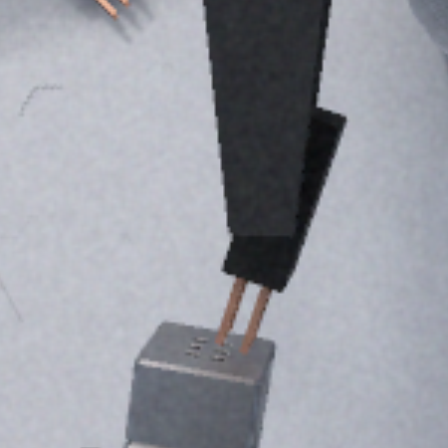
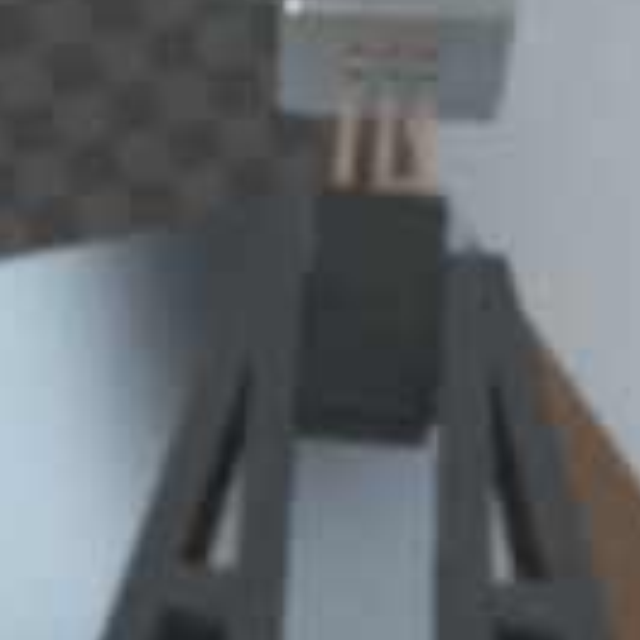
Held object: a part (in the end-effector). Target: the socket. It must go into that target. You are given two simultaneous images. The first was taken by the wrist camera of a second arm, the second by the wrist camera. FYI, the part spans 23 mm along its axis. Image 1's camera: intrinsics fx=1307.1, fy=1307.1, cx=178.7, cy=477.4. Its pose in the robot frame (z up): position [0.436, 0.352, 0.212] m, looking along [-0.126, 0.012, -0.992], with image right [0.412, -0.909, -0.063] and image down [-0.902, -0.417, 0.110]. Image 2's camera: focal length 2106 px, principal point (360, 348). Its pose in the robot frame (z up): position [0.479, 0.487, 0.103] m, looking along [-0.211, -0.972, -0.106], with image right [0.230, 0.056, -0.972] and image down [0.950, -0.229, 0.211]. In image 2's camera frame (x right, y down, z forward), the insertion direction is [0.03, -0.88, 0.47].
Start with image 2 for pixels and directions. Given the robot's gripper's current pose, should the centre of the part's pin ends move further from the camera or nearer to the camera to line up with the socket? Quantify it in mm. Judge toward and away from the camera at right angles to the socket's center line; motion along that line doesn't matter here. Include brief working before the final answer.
Image 2: tip at (387, 106), socket at (394, 68)
Image 1: tip at (235, 340), socket at (209, 348)
Let g be the gap along the axis, d the offset away from image 2's camera, and s the offset to the right in image 2
s ≈ -0.4 mm
In image 2 it looks 2.6 mm out along the axis: 0.81 g + 0.59 d = 2.6
In image 1 it looks 2.4 mm across the axis (right is positive): 1.0 d + 0.05 s = 2.4
Solving: g = 1.4 mm, d = 2.4 mm
Answer: 2.4 mm nearer
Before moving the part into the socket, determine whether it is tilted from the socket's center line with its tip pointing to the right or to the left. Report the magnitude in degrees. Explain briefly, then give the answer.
Tip at (387, 106)
20 mm back along its center line: (366, 389)
If it were straight, that would be at (377, 369)
The difference has a component of 10.9 px to the left
At about 15.87 px/mm, that's 10.9 / 15.87 = 0.7 mm
Its tail end leans asin(0.7 / 20) = 2° that way, so its tip points to the right
Answer: 2° right
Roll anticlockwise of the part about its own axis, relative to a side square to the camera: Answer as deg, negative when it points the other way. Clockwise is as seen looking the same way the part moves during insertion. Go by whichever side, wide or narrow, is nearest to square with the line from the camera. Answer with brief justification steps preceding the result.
Across its tip, its midline runs from (343, 102) to (430, 111)
Square to the camera, that would run from (343, 103) to (430, 109)
So it's rolled about 4° clockwise
Answer: -4
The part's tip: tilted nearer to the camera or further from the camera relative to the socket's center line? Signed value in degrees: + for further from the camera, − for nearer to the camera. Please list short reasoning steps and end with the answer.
If it were straight, the part would be seen about 55° from end-on
It's seen about 65° from end-on
Its tail end leans 65 - 55 = 10° further from the camera, so its tip points nearer to the camera
Answer: -10
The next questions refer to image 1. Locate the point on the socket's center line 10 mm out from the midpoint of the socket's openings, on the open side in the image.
(223, 249)
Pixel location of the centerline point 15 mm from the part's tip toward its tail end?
(284, 194)
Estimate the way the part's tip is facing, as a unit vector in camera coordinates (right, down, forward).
[-0.29, 0.86, 0.42]
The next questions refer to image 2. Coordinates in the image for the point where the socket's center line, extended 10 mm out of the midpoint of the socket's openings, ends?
(390, 195)
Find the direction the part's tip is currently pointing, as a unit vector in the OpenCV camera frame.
[0.07, -0.94, 0.32]
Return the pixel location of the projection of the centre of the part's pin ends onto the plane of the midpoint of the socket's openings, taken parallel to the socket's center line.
(387, 89)
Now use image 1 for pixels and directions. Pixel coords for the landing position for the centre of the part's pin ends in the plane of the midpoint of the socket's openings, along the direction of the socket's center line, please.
(233, 354)
